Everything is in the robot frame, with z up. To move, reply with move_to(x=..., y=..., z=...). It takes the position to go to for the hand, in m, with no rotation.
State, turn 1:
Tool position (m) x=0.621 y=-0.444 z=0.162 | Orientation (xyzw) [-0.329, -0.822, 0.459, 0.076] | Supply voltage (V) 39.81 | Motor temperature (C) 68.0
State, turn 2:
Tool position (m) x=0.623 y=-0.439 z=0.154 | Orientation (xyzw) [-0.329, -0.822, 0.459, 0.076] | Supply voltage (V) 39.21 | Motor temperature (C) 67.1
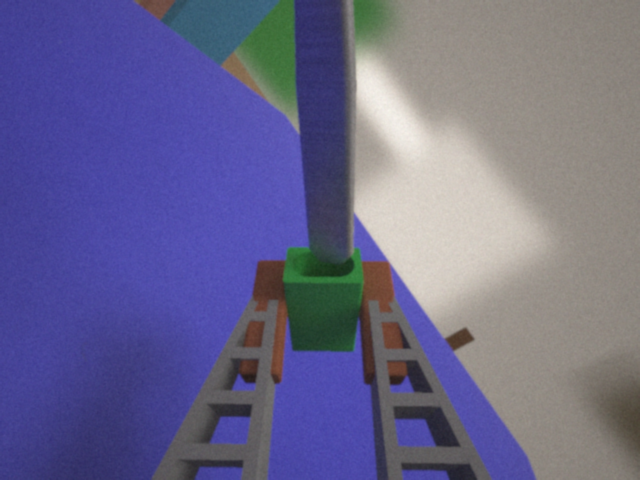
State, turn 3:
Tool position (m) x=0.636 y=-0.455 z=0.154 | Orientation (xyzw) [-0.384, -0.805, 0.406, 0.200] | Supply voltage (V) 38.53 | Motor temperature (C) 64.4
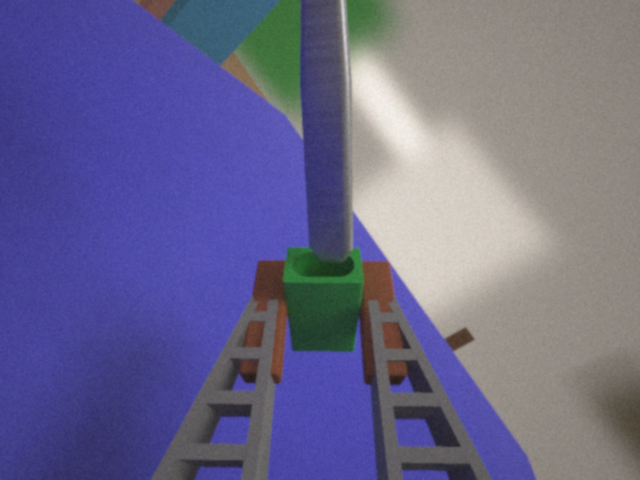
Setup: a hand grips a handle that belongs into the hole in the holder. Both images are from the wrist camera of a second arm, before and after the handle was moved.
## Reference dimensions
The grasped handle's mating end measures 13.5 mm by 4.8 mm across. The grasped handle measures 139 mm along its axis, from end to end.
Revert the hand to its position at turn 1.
move_to(x=0.621, y=-0.444, z=0.162)

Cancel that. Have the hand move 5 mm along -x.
move_to(x=0.631, y=-0.455, z=0.154)
